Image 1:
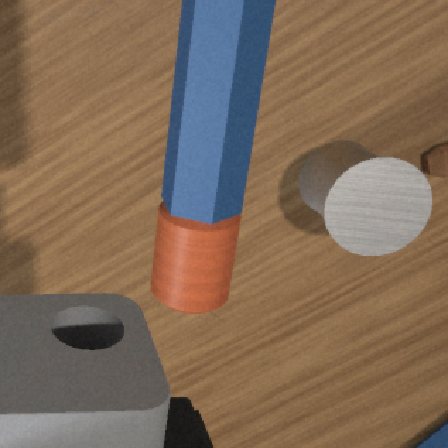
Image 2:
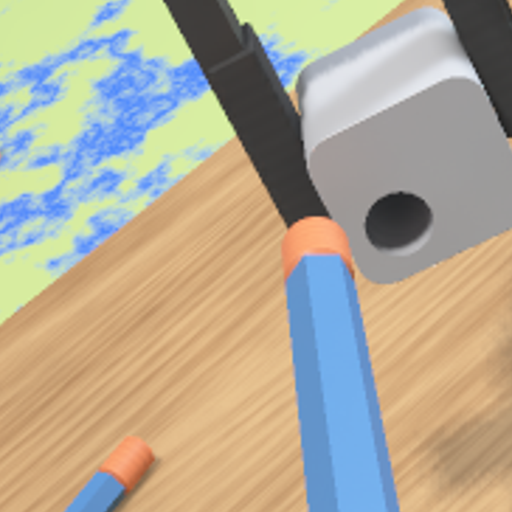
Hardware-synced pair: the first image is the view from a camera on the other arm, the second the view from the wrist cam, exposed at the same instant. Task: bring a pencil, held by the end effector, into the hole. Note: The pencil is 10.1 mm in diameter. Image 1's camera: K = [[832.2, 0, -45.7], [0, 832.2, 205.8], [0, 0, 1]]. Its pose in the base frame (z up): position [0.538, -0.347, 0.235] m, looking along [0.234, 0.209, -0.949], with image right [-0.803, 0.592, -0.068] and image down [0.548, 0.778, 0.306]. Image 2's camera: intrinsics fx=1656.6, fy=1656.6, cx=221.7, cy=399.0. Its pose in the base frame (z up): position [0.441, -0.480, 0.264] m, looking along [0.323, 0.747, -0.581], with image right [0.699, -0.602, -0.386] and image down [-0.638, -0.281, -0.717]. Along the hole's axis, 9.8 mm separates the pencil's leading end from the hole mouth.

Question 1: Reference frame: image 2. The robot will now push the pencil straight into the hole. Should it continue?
Not yet. Move the pencil 0.0132 m to the right and 0.0034 m further from the camera. Then guide it straight in.
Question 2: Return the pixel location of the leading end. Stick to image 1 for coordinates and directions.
(188, 296)
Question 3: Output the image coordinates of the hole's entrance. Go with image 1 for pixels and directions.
(87, 327)
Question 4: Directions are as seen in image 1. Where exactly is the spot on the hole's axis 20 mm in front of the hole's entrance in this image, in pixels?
(95, 207)
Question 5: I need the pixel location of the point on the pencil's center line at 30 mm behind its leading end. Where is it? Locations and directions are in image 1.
(216, 83)
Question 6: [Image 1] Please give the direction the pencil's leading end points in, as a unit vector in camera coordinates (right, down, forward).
[0.02, 0.88, 0.47]
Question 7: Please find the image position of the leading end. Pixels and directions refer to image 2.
(314, 245)
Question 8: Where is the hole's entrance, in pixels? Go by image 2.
(399, 224)
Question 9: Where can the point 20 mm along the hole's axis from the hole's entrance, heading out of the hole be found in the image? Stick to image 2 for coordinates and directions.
(412, 275)
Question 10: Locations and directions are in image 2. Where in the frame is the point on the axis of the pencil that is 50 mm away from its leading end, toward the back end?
(337, 400)
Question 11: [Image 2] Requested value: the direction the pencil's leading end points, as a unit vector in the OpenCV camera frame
[-0.01, -0.46, 0.89]
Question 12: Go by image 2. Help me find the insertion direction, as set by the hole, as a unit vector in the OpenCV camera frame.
[0.00, -0.46, 0.89]
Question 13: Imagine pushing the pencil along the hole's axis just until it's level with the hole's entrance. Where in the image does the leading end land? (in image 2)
(311, 222)
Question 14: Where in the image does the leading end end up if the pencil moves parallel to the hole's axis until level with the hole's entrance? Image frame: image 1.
(180, 354)
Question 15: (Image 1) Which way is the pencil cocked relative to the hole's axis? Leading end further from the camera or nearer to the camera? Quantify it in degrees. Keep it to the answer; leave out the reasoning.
0 degrees
